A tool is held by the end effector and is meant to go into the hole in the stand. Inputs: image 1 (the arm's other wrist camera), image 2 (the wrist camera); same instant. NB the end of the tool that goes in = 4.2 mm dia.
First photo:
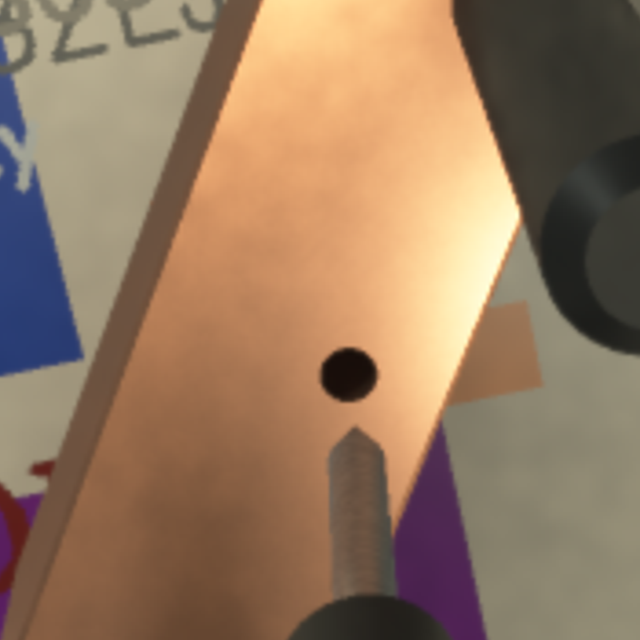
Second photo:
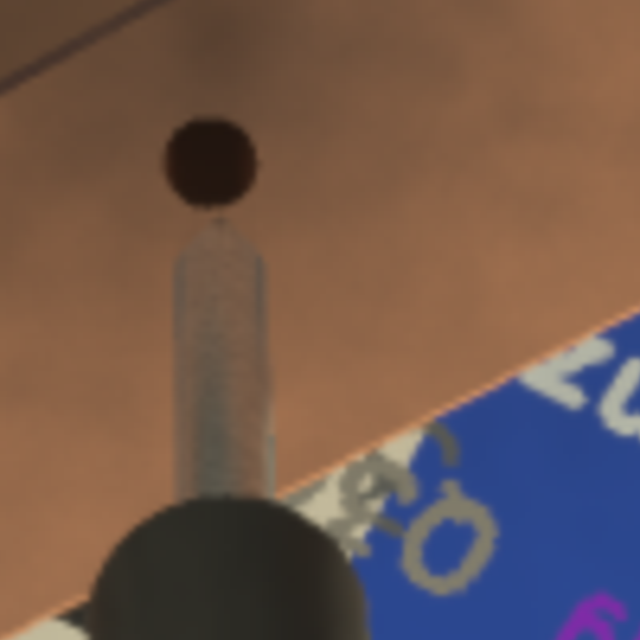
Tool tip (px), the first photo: [354, 429]
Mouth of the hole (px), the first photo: [348, 375]
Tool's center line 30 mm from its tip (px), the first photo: [364, 601]
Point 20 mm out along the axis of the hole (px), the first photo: [358, 468]
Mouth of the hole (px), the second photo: [210, 163]
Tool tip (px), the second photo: [219, 222]
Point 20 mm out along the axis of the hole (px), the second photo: [203, 335]
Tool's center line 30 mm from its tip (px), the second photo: [225, 505]
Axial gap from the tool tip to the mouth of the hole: 9.4 mm
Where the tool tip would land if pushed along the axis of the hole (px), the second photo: [222, 145]
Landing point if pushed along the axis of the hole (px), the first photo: [350, 387]
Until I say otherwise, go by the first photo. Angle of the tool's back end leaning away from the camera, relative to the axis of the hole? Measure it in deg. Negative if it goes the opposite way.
1
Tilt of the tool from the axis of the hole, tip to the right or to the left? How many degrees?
Right, 1°
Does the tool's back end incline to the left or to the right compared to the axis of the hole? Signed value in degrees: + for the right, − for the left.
-1
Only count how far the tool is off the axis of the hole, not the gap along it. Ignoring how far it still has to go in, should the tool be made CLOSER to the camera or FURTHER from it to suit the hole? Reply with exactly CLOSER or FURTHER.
CLOSER
